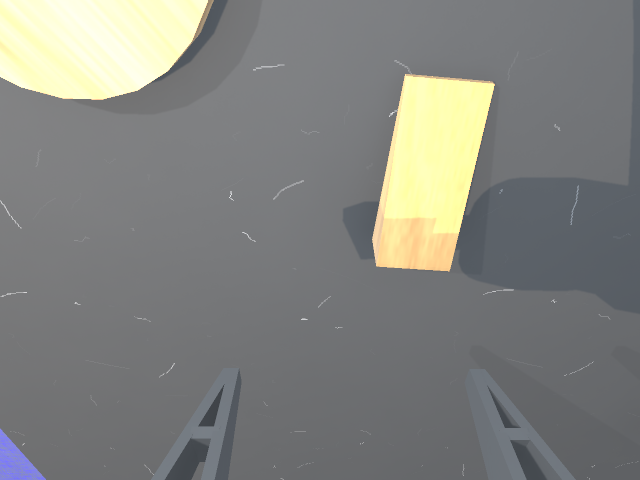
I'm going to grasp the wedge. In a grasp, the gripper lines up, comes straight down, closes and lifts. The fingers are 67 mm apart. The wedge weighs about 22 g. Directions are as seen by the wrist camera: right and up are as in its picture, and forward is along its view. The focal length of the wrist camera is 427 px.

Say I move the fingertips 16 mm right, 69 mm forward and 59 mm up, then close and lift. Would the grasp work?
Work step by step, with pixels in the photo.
Open fingertips: (302, 198) and (449, 199)
Their height above the table: 8 mm
Way in: a finger hits the wedge at (452, 214).
Answer: No.

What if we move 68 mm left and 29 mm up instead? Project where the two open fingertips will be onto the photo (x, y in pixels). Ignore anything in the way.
(10, 276) and (236, 277)

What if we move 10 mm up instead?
(240, 341) and (466, 342)
